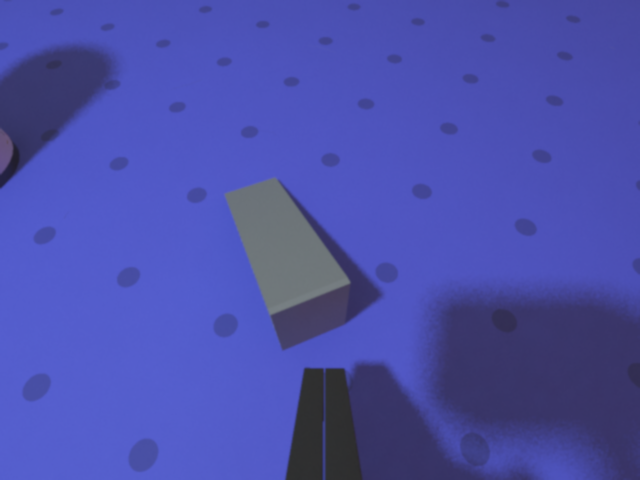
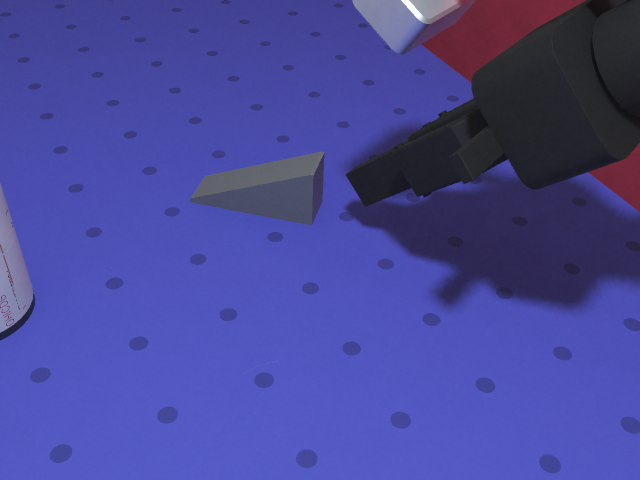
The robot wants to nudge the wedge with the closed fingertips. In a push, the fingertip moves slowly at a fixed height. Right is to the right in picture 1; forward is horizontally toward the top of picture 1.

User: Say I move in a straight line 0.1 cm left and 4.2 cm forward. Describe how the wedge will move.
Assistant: It slides, and turns counterclockwise by about 10° (seen from above).

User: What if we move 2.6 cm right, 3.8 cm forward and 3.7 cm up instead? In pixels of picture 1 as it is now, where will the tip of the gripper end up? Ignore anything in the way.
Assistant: (436, 196)

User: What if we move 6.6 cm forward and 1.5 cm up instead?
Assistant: (322, 172)

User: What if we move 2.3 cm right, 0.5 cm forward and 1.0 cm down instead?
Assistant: (404, 389)

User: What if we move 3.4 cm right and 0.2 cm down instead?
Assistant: (455, 406)

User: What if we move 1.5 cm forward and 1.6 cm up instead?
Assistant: (323, 330)

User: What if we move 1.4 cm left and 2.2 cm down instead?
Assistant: (279, 415)
